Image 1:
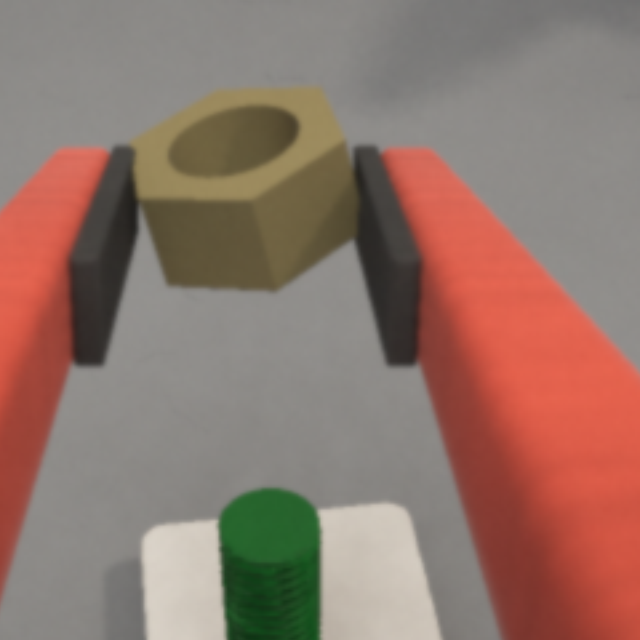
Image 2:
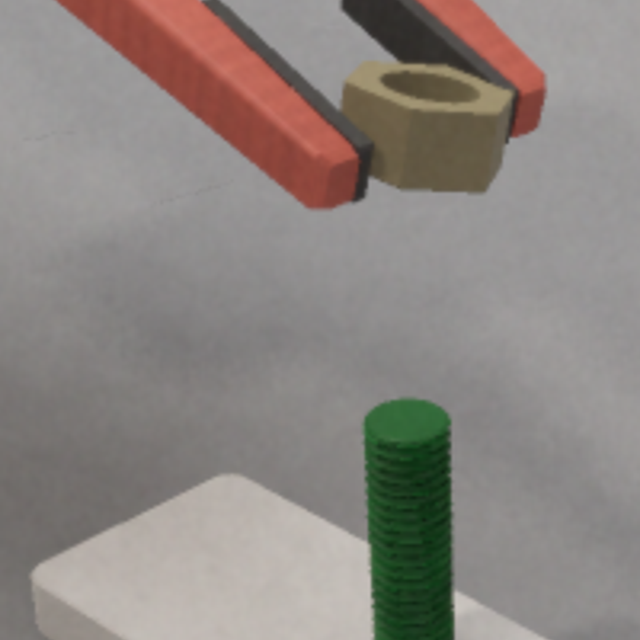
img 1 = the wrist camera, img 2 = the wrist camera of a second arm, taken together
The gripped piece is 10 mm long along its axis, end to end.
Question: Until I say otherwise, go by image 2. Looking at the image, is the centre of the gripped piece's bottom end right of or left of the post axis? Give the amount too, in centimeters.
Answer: 0.25 cm right

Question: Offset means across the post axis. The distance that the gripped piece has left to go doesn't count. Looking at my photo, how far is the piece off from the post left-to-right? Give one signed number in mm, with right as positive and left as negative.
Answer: +2.5 mm
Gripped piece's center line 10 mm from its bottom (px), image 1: (233, 142)
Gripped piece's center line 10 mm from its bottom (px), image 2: (430, 88)
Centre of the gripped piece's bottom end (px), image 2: (418, 165)
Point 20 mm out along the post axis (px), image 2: (402, 284)
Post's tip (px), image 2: (406, 418)
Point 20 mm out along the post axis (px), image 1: (265, 393)
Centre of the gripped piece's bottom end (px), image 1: (258, 229)

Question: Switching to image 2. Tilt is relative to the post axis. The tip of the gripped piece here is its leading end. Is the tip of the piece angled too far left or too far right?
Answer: Too far left

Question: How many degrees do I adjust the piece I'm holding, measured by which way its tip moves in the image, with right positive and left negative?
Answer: 10°

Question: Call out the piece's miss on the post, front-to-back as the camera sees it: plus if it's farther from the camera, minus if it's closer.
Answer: -3.0 mm

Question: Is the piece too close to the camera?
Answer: Yes.
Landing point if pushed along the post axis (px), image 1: (267, 497)
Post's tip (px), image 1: (269, 522)
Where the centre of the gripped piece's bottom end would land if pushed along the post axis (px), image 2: (425, 428)

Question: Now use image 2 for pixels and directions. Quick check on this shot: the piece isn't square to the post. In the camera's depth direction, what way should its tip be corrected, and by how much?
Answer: Away from the camera, 6°

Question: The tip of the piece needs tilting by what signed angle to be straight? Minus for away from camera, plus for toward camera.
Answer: -6°
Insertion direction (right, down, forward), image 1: [0.04, 0.82, 0.56]

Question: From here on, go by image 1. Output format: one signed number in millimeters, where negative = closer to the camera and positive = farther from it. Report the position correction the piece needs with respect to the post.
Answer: -3.9

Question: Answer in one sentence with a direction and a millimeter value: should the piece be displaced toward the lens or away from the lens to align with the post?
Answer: It should be displaced 3.9 mm toward the lens.
